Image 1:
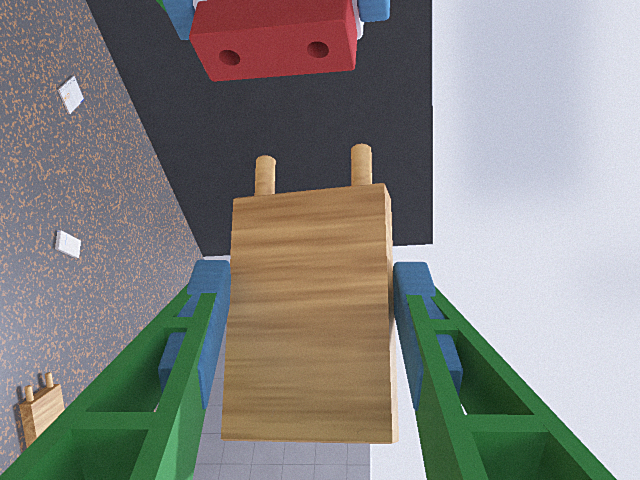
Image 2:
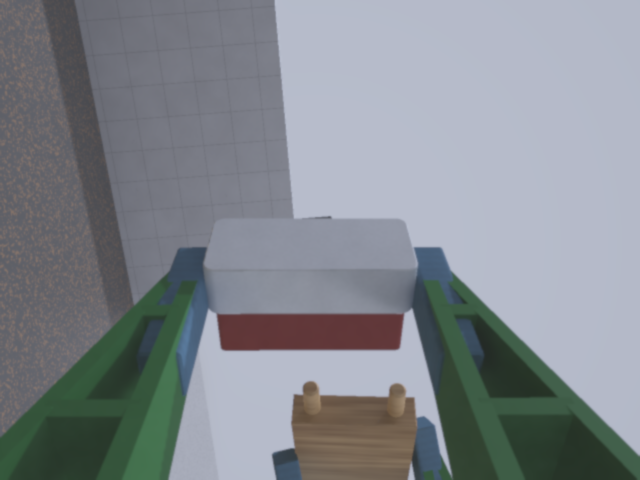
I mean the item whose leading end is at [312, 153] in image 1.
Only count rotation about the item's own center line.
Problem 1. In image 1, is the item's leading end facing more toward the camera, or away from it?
Away

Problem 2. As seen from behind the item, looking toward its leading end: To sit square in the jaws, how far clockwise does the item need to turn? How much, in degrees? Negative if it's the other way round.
16.2
